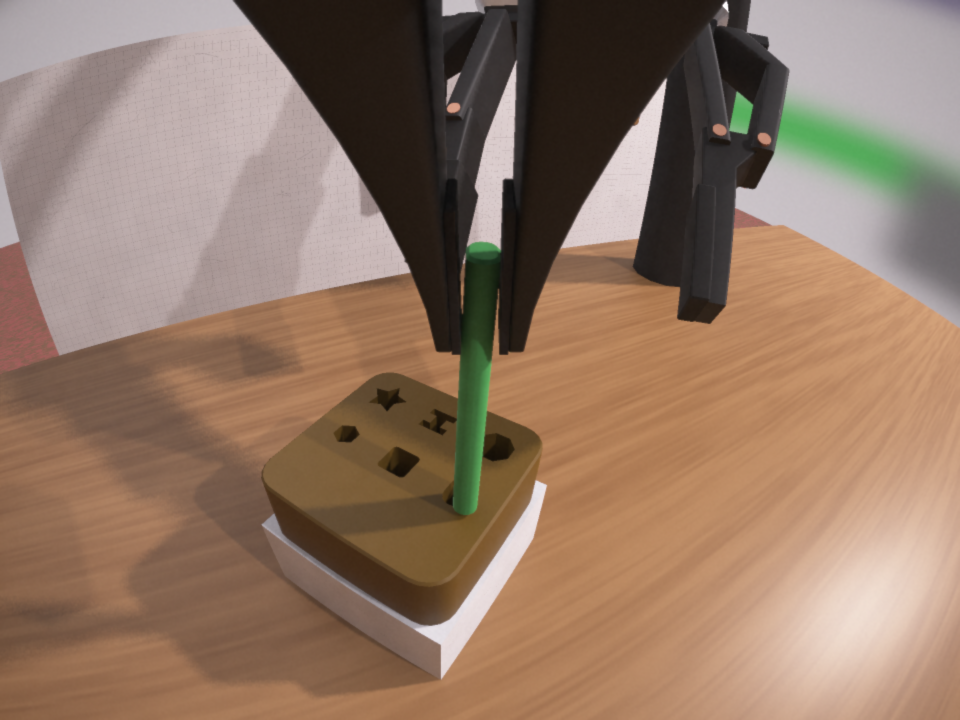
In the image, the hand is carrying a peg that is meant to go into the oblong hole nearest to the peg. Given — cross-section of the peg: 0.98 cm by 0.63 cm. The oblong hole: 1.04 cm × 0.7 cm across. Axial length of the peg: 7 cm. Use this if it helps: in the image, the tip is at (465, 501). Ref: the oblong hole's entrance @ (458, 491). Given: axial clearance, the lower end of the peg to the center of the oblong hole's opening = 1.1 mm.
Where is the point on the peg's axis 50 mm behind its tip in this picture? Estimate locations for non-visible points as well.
(476, 343)
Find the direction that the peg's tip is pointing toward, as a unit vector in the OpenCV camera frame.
[-0.07, 0.82, 0.57]
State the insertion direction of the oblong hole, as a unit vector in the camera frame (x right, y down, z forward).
[-0.07, 0.82, 0.57]
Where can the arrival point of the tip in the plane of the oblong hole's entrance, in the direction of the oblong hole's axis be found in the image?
(464, 504)
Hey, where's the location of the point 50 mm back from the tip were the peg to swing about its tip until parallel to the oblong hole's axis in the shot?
(476, 343)
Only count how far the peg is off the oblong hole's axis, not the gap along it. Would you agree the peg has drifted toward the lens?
Yes
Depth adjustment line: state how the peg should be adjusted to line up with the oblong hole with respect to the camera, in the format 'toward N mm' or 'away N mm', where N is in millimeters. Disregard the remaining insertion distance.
away 4 mm
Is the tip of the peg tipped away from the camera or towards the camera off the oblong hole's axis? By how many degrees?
0°
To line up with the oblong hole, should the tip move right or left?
left
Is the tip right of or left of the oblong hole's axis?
right
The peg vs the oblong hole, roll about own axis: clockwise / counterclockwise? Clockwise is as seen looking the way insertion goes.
counterclockwise
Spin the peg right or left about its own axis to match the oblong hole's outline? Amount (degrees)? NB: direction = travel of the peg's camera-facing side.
left, 30°
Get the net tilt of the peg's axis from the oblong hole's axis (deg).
0°
